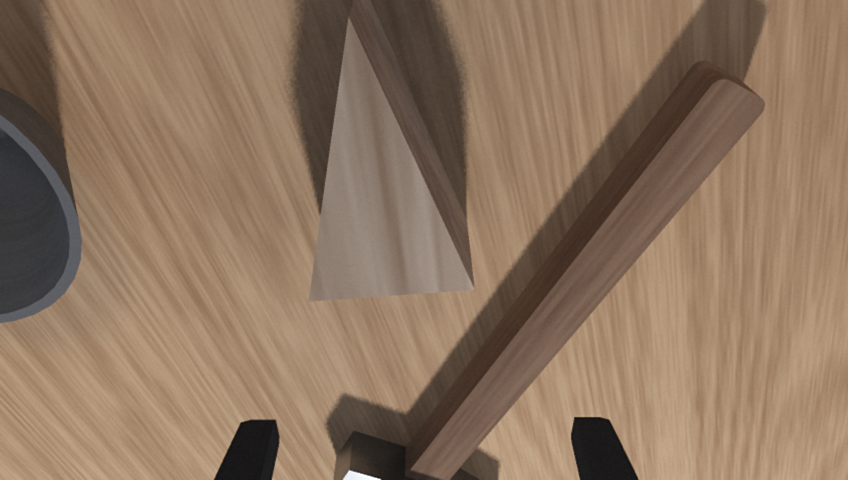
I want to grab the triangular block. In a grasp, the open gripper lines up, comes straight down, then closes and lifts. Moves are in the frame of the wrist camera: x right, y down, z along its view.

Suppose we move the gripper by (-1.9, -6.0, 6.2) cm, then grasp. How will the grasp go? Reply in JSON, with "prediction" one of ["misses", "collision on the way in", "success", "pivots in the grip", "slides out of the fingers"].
{"prediction": "success"}

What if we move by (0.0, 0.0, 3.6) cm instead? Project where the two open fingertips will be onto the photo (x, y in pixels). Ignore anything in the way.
(309, 387) and (540, 385)

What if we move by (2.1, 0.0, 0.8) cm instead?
(380, 417) and (658, 415)

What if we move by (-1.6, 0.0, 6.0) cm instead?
(270, 369) and (471, 367)

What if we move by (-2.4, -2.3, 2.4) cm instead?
(200, 304) and (449, 302)
